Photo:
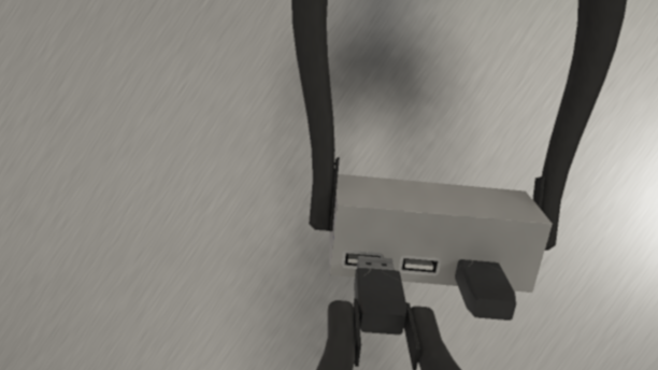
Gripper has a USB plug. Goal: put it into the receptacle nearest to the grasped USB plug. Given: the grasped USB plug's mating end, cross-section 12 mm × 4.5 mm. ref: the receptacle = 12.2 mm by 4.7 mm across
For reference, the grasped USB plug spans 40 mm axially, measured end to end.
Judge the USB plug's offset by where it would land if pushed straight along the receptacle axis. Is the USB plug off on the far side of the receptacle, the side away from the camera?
Yes
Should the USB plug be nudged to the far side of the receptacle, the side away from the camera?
No
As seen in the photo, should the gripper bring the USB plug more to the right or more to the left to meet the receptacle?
It should bring it more to the left.
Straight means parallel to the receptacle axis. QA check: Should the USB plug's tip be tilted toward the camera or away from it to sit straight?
The tip should be tilted 1.5° away from the camera.
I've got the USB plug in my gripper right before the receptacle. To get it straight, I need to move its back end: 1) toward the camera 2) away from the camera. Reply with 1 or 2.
1
